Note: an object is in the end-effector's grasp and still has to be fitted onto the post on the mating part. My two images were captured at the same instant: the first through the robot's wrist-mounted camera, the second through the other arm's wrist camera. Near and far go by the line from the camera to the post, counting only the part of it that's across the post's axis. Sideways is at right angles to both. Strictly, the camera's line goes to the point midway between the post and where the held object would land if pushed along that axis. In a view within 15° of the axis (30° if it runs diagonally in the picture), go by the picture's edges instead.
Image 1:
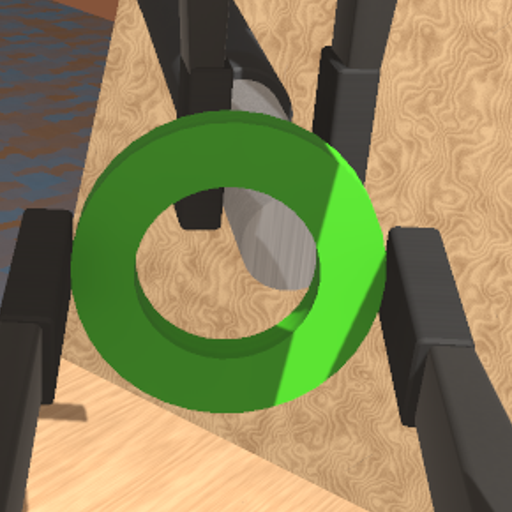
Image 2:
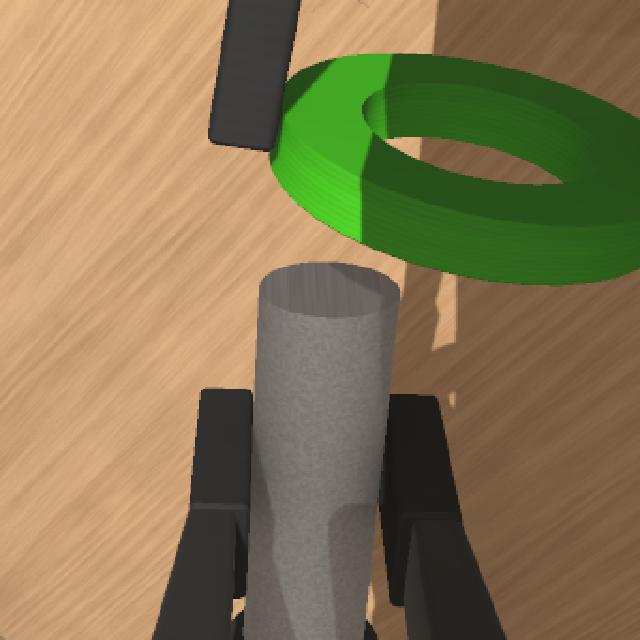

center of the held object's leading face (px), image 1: (225, 258)
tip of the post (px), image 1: (294, 243)
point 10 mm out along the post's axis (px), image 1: (306, 271)
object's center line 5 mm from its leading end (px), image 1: (226, 270)
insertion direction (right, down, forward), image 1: [-0.06, -0.51, 0.86]
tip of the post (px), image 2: (329, 288)
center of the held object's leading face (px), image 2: (464, 186)
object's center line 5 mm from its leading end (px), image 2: (476, 146)
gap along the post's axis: 15.6 mm
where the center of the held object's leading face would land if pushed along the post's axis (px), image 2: (449, 309)
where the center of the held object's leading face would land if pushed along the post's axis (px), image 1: (210, 214)
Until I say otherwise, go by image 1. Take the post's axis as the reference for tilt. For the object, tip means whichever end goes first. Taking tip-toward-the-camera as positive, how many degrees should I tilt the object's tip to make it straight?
8 degrees
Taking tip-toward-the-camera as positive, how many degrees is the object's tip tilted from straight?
-8 degrees
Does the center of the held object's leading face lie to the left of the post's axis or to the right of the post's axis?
left
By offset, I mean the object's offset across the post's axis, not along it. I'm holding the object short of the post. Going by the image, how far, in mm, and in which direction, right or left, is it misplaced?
10.9 mm, left
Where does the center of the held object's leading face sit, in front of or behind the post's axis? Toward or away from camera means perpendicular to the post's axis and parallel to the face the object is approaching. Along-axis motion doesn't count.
in front
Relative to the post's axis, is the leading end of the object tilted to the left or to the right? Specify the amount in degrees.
right, 5°
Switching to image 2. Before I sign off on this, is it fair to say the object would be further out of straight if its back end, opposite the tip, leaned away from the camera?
No
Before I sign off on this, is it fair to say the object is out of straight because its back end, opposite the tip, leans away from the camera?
No
